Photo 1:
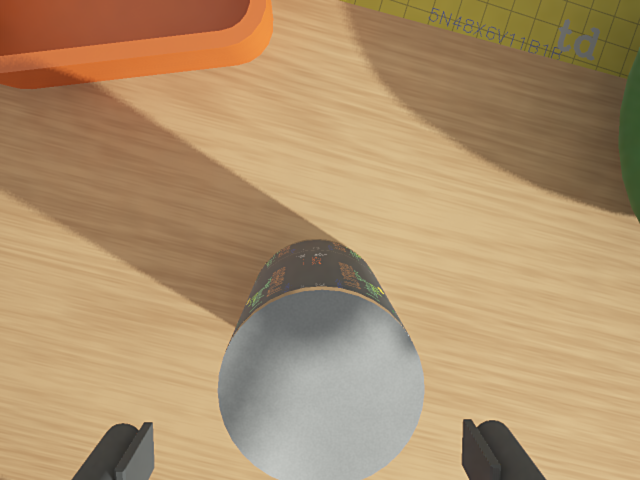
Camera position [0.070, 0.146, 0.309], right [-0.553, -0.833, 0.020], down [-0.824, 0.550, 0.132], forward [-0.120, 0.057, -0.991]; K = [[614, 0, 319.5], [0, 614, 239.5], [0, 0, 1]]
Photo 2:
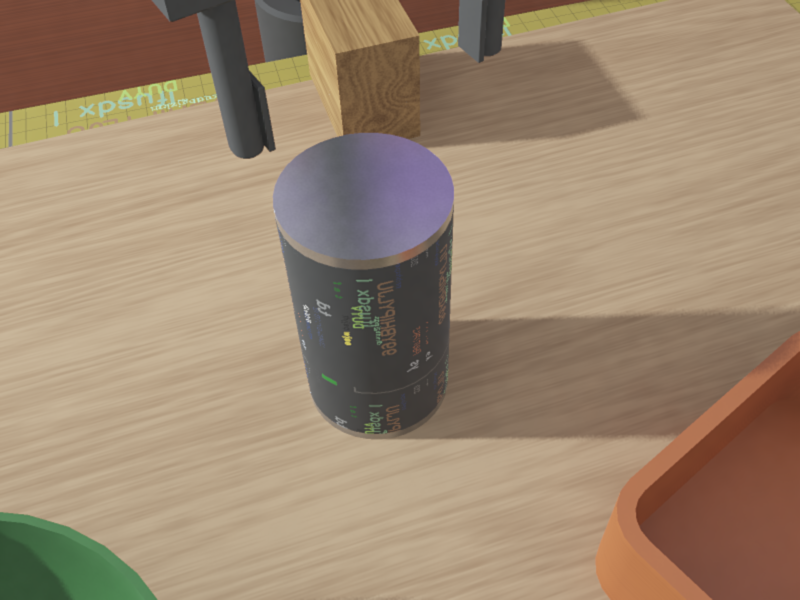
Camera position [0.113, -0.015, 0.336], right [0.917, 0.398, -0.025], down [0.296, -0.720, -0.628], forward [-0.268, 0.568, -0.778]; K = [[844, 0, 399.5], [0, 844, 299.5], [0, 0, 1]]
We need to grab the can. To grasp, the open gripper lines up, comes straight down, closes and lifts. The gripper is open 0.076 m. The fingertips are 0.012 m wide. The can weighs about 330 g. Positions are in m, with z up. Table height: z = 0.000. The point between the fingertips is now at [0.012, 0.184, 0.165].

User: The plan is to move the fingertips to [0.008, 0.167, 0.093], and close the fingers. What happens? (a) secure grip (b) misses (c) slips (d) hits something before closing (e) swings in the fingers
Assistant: d

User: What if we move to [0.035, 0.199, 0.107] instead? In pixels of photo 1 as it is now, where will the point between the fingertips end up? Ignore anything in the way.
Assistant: [235, 334]

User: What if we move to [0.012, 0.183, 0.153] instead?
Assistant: [310, 419]
